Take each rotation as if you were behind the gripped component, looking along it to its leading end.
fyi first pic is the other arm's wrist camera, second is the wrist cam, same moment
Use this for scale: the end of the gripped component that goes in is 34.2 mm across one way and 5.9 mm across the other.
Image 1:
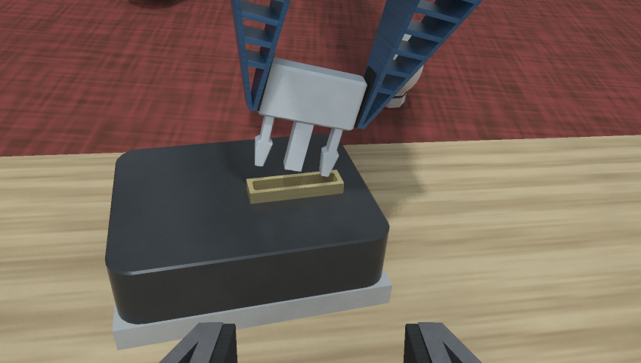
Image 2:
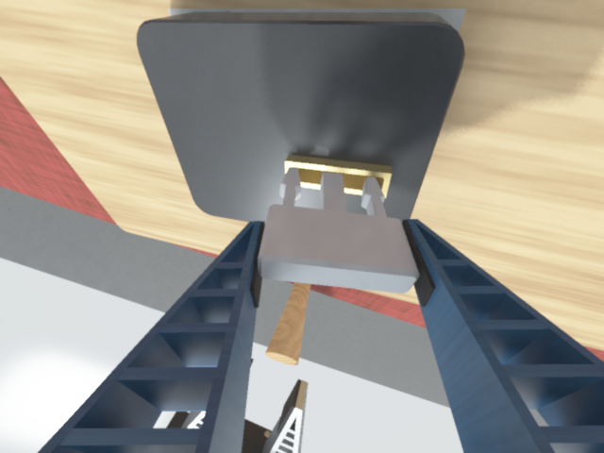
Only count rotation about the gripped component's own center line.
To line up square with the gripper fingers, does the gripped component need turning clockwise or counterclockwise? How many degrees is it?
8 deg counterclockwise
